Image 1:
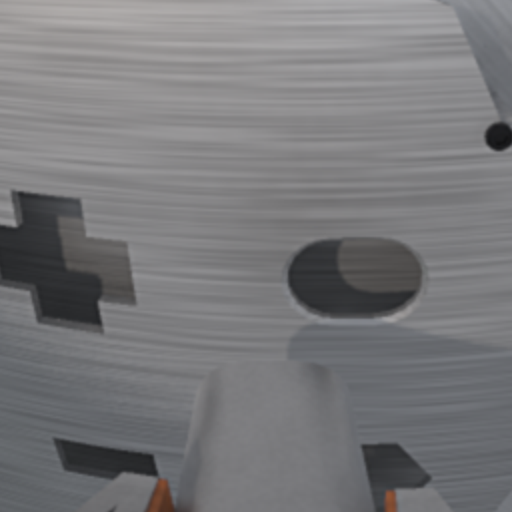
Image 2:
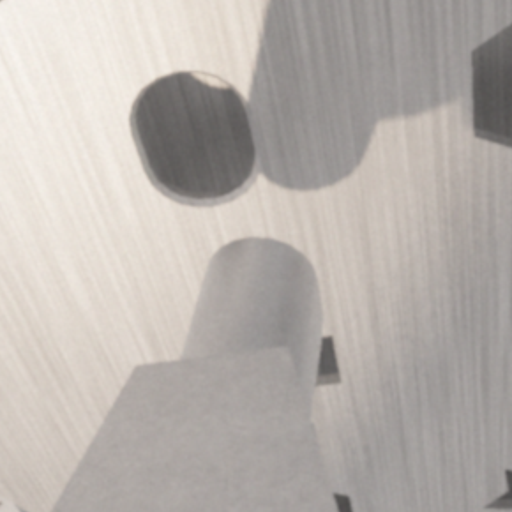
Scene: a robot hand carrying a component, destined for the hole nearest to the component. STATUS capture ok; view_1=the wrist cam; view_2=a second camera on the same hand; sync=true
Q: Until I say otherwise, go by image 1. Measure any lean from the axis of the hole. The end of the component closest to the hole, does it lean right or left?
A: It leans left.
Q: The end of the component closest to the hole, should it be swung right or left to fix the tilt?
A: It should be swung right.
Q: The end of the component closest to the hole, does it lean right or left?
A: It leans left.
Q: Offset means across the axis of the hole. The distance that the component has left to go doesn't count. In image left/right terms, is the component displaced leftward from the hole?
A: Yes
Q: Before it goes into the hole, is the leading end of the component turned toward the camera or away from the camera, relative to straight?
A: away
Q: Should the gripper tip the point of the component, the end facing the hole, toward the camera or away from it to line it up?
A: Toward the camera
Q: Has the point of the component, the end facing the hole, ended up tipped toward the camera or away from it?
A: Away from it
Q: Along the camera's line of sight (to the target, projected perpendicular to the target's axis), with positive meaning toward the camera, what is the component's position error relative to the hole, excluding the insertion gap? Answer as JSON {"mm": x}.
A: {"mm": -9.2}
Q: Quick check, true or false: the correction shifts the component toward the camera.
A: True
